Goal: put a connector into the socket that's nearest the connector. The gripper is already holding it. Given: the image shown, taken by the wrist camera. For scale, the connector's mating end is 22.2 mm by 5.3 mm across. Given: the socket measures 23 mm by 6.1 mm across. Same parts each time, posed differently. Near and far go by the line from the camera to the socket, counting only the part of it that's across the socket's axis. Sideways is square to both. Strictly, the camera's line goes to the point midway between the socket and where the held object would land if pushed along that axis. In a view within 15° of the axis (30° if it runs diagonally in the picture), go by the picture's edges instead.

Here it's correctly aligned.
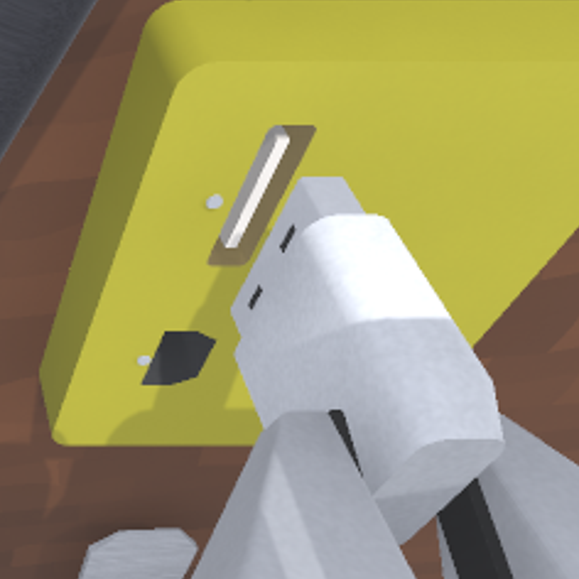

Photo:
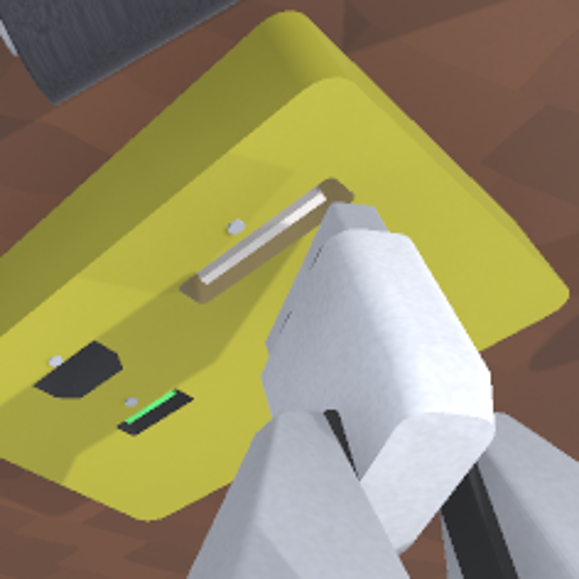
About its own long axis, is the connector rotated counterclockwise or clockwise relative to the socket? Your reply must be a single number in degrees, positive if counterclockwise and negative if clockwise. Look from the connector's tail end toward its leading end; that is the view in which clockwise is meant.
34

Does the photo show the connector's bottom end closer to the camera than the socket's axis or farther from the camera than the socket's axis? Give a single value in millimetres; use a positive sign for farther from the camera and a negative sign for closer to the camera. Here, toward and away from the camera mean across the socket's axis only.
4.5

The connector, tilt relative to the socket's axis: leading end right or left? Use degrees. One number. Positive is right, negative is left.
3

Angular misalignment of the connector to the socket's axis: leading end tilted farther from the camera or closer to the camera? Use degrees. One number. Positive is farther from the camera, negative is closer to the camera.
14

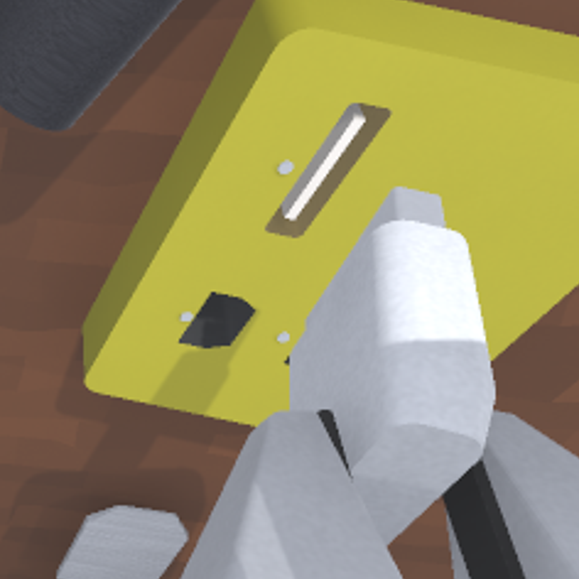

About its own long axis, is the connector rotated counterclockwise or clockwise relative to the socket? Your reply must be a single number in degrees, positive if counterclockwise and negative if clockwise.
5

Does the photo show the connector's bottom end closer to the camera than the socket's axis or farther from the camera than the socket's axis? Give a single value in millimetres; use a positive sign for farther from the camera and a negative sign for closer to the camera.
-3.9

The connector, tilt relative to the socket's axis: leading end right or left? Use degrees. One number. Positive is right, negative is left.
8

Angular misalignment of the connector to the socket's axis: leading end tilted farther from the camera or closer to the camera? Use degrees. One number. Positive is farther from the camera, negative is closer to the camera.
7

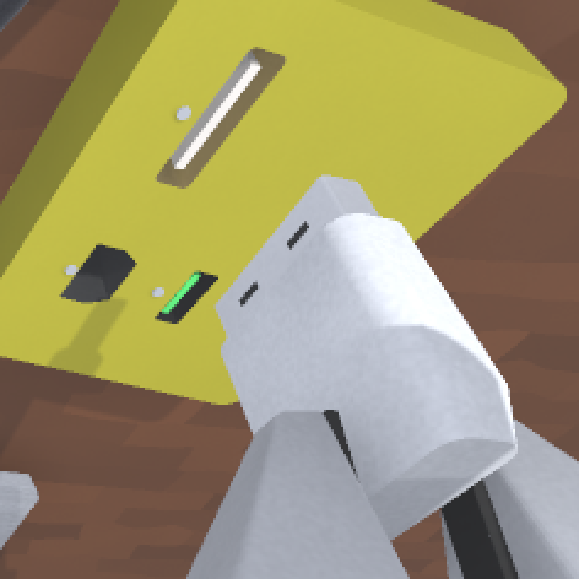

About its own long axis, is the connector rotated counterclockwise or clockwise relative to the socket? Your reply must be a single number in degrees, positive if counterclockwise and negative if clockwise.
5

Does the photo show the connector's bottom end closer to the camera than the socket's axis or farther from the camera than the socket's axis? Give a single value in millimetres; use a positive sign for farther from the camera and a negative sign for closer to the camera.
0.4

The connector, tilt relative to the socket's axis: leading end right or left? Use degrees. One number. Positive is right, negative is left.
0

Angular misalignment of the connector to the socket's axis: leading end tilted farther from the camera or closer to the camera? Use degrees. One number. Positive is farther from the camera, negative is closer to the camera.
0

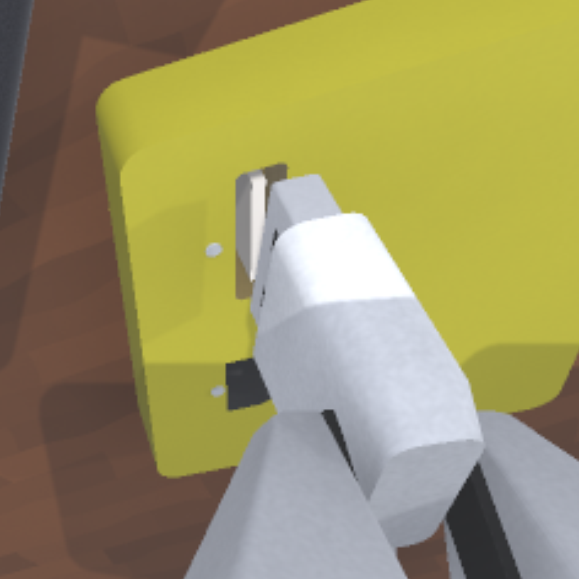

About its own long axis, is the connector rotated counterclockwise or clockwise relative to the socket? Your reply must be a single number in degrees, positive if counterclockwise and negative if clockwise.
-6

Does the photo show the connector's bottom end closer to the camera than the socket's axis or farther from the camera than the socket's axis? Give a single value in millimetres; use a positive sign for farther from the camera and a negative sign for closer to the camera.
-2.2

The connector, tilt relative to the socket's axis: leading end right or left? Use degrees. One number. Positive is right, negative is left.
0

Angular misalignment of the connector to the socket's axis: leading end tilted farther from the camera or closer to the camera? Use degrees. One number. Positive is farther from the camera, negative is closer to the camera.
-1

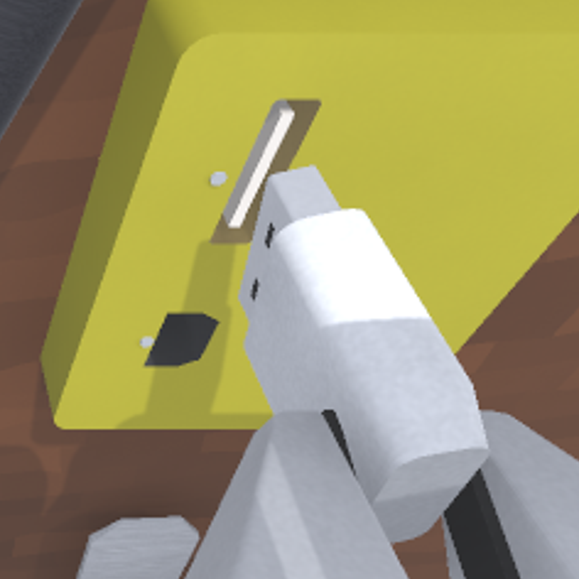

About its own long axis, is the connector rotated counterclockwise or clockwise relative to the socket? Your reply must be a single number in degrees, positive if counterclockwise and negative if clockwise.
14

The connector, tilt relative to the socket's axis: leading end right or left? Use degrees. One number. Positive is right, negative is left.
0

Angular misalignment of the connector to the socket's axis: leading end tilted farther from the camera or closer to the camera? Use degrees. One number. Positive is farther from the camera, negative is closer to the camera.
-6

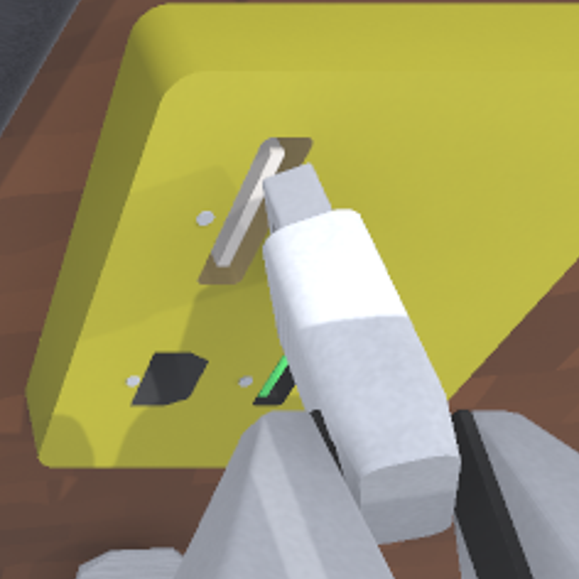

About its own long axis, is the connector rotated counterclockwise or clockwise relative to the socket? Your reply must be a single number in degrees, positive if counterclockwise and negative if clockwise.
30

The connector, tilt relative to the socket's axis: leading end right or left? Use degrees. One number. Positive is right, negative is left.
4

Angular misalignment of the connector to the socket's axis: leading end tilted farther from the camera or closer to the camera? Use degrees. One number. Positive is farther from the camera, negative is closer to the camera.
-5

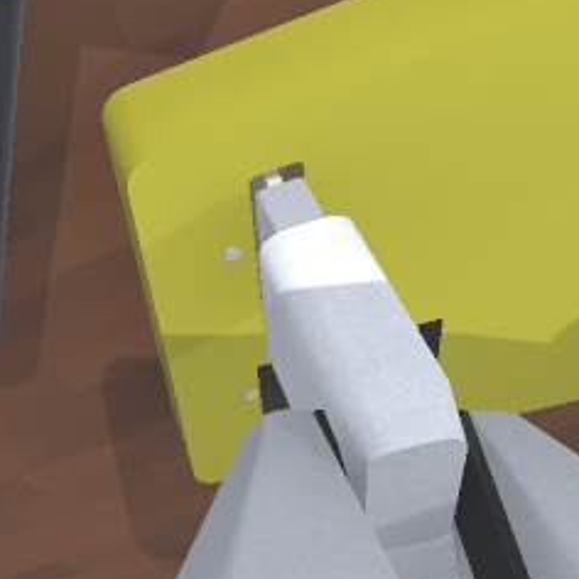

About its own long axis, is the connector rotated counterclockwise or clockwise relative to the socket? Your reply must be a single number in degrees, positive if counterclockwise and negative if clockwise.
0

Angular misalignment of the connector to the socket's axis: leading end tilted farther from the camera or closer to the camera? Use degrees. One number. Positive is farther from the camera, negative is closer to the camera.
0
